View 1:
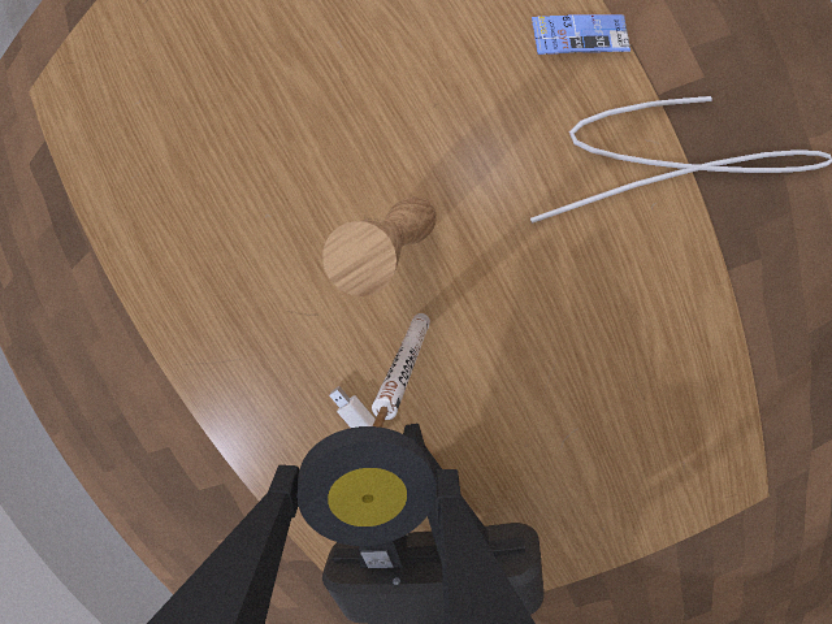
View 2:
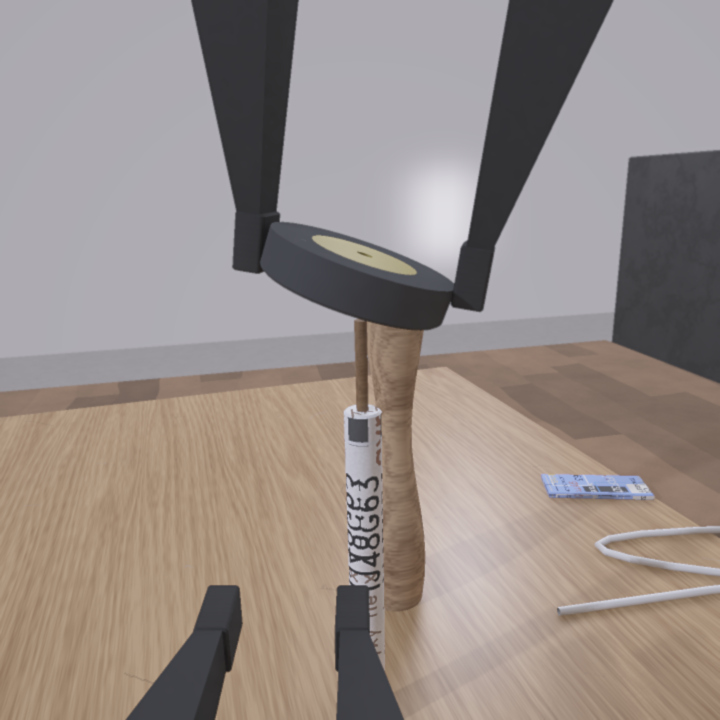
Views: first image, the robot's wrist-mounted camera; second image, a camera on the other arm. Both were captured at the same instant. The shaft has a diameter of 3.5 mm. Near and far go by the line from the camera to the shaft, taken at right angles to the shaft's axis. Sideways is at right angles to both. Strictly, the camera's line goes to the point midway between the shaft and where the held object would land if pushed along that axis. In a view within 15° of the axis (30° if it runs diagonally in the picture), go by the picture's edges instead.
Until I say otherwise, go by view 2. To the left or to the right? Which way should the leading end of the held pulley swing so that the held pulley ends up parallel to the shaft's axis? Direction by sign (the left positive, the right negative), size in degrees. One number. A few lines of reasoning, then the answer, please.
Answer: Leading end at [352, 292]
10 mm back along its center line: [364, 254]
If it were straight, that would be at [350, 252]
The difference has a component of 13.8 px to the right
At about 4.12 px/mm, that's 13.8 / 4.12 = 3.3 mm
Its rear end leans asin(3.3 / 10) = 19° that way, so its leading end points to the left
Answer: -19
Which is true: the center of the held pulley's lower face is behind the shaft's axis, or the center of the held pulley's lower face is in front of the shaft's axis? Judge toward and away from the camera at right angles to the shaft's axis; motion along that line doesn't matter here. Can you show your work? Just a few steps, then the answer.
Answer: View 2: leading end at [352, 292], shaft at [360, 320]
View 1: leading end at [364, 480], shaft at [368, 445]
Let g be the gap along the axis, d the offset away from view 2's camera, and s the offset to the right in view 2
s ≈ -2.0 mm
In view 2 it looks 6.8 mm out along the axis: 0.98 g + 0.21 d = 6.8
In view 1 it looks 12.2 mm out along the axis: 0.62 g - 0.64 d - 0.44 s = 12.2
Solving: g = 8.9 mm, d = -9.1 mm
Answer: In front
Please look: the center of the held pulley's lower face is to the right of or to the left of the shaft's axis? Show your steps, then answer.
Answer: Leading end at [352, 292], shaft at [360, 320]
Gap along the axis ≈ 8.9 mm
Pushed straight on, it lands at [352, 327]
Its miss has a component of 7.7 px to the left
Scale that way ≈ 3.87 px/mm
Offset = 7.7 / 3.87 = 2.0 mm
Answer: Left
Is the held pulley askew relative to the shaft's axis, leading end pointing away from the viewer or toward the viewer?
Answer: Away
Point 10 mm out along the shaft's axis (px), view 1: [361, 462]
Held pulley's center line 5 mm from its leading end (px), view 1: [366, 489]
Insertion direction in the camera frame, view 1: [0.15, -0.32, 0.94]
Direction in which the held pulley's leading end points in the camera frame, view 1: [-0.19, -0.29, 0.94]
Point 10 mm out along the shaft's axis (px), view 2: [359, 282]
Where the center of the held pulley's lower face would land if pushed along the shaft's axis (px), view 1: [370, 465]
